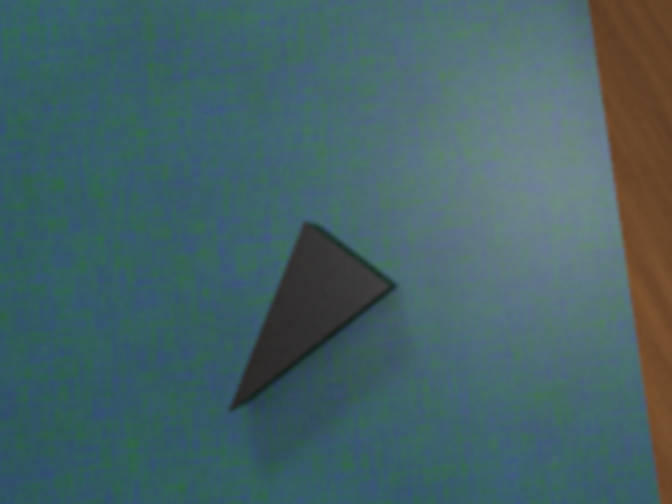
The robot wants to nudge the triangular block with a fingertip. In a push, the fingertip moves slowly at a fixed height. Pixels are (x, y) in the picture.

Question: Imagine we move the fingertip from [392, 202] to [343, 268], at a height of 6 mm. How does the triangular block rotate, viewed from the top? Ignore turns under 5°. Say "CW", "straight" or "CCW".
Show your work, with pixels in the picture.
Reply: In the picture, it goes mostly down.
The center of mass is at [315, 304]. Projected to the push's height, it's at [319, 303].
The push's line passes through the center of mass.
Pushing down, through the center of mass, slides it with almost no turn.
Answer: straight
